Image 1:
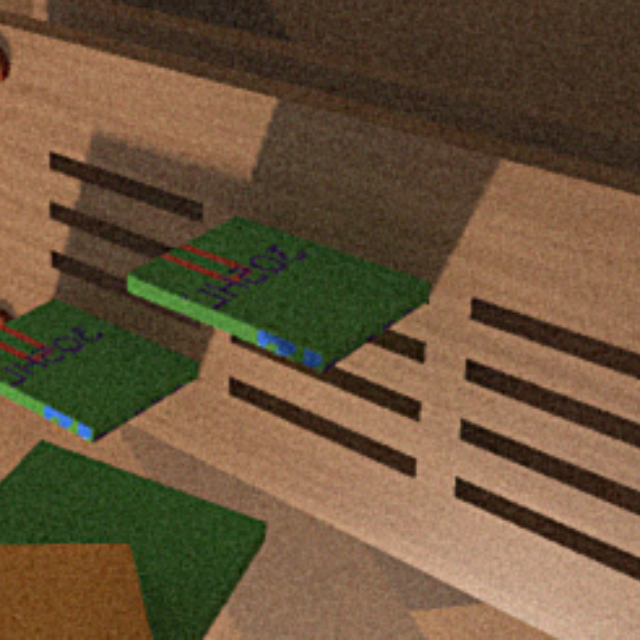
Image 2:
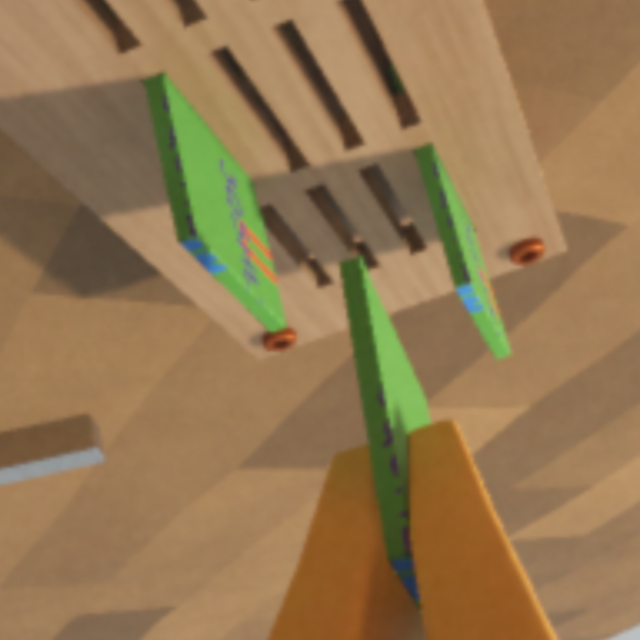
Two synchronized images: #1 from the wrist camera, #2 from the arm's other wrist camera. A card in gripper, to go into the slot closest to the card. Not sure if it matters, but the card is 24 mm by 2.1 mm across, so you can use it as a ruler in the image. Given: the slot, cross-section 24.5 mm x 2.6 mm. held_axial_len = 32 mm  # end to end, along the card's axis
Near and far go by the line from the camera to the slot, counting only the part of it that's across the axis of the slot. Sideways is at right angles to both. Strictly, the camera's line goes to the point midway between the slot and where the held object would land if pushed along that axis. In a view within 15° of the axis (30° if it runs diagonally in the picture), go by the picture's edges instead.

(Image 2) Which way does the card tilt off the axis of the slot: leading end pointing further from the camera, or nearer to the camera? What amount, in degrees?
15° further
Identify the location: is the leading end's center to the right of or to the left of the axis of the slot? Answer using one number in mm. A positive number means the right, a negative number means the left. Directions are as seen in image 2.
0.0
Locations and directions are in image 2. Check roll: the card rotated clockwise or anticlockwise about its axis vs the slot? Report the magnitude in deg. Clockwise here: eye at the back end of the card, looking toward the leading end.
3° clockwise
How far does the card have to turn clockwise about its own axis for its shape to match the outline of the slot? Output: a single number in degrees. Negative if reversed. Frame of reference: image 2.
-3
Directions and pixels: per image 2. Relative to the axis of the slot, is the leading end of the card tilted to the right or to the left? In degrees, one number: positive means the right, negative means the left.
3
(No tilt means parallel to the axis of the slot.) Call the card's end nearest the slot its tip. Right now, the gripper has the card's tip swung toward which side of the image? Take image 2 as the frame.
Right
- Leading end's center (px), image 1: (149, 487)
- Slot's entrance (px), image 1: (320, 370)
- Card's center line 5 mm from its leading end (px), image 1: (127, 514)
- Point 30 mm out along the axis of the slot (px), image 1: (148, 487)
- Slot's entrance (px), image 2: (321, 91)
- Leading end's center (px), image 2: (385, 335)
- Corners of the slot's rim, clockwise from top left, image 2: (267, 28), (291, 18), (366, 144), (345, 152)
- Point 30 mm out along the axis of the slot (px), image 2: (385, 335)
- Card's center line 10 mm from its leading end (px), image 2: (400, 414)
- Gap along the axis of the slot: 29.9 mm
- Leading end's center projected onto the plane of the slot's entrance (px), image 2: (320, 90)
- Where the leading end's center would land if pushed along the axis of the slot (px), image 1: (320, 370)
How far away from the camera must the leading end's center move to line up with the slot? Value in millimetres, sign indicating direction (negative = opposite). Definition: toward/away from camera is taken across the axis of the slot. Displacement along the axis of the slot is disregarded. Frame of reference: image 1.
0.1
